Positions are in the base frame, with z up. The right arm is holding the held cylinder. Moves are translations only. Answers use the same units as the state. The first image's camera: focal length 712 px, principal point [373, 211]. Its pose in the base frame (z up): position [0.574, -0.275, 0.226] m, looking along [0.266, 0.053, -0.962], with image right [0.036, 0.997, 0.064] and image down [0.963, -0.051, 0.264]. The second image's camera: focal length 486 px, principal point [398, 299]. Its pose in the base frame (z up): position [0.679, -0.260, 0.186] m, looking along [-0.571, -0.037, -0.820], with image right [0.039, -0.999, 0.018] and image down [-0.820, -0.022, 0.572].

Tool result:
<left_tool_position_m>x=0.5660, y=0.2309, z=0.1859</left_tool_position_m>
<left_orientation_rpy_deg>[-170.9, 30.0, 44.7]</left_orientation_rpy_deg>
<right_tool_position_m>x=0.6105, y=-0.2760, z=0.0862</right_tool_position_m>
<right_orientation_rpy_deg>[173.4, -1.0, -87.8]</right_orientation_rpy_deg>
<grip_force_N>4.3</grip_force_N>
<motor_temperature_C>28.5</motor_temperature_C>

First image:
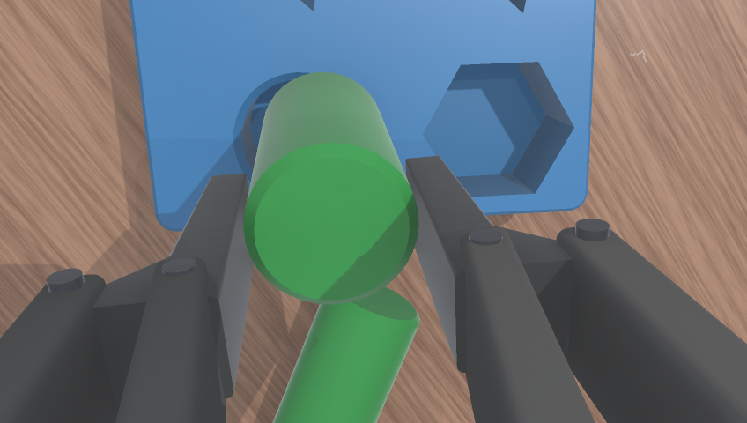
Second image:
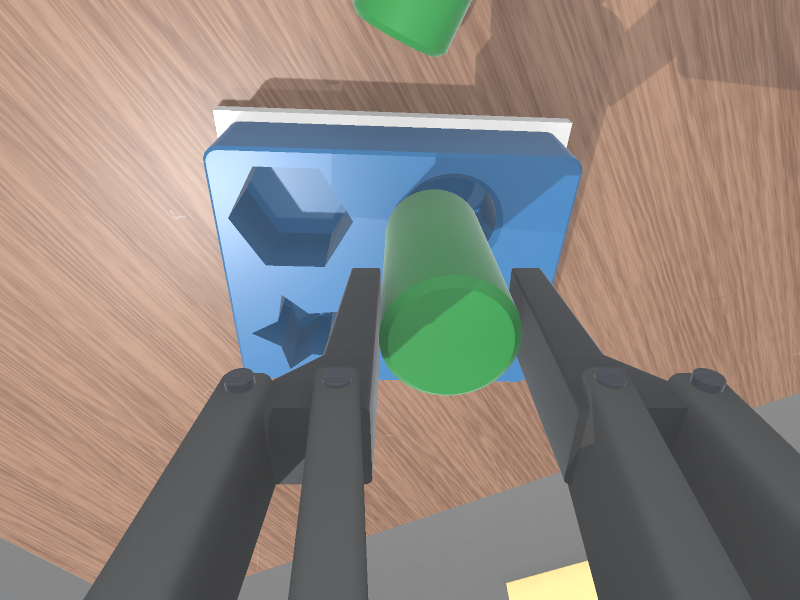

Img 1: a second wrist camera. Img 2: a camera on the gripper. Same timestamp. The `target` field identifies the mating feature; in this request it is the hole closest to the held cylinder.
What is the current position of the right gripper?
x=0.6105, y=-0.2760, z=0.0862

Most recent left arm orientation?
[-170.9, 30.0, 44.7]

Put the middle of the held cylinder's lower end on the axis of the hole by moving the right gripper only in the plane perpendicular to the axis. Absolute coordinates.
x=0.6132, y=-0.2821, z=0.0862
